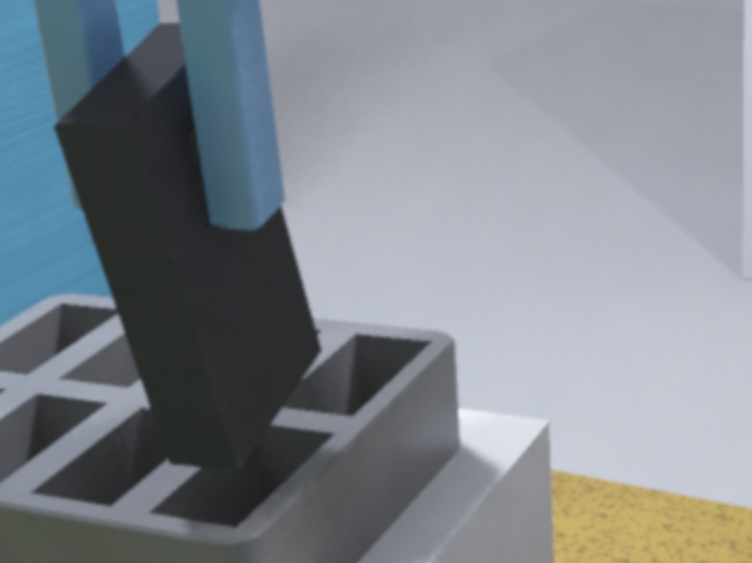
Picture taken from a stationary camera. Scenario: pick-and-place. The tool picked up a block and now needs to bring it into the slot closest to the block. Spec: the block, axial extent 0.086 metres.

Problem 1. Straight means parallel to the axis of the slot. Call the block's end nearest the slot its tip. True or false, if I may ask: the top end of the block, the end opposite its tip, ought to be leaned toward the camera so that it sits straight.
False
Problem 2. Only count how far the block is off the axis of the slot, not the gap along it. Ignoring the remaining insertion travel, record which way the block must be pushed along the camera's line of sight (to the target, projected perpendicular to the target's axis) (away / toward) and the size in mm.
Toward, 4 mm
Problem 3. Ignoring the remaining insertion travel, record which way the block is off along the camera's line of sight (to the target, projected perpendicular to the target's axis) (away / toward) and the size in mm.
Away, 4 mm
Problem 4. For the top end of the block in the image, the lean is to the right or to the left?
left
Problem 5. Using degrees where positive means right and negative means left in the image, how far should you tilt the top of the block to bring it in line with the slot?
10°
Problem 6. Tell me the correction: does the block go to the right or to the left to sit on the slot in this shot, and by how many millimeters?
To the left, 2 millimeters
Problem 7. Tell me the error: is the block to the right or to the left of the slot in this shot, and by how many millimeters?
To the right, 2 millimeters
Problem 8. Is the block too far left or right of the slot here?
right
